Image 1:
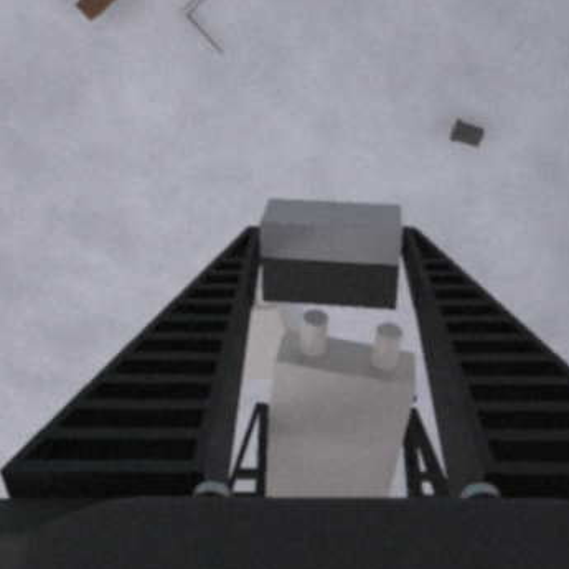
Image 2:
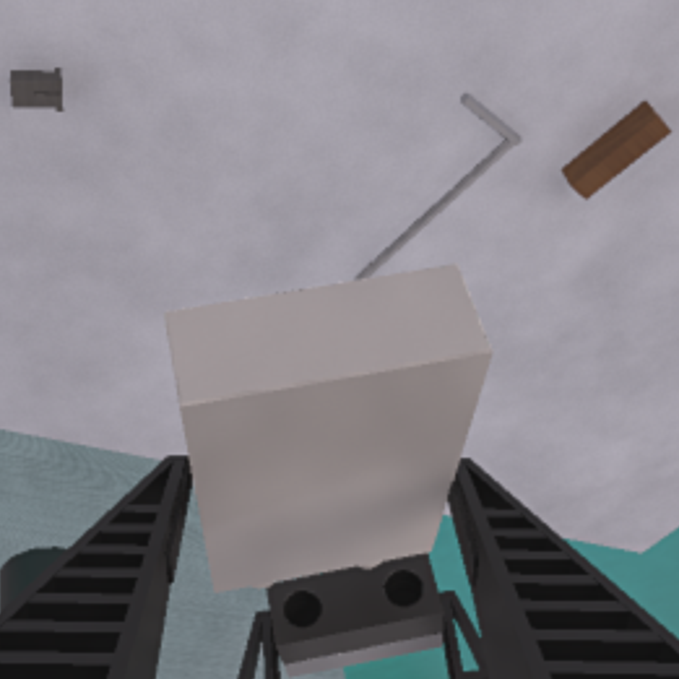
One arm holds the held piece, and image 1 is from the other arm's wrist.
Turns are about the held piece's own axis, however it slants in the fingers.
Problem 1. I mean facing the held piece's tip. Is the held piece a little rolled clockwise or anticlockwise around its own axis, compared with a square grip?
clockwise

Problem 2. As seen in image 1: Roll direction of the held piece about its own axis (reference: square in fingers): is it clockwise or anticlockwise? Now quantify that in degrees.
12.4° clockwise
